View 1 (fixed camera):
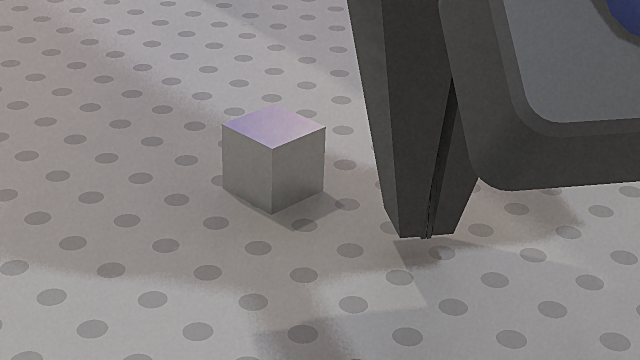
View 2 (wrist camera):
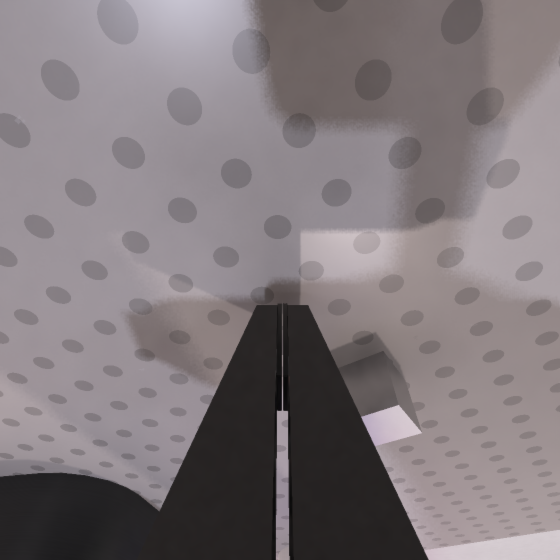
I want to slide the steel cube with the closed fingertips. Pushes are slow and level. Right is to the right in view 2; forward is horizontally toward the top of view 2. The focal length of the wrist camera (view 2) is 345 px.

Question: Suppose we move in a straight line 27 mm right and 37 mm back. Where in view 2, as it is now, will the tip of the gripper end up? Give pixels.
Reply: (354, 392)

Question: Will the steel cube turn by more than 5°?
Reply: Yes.
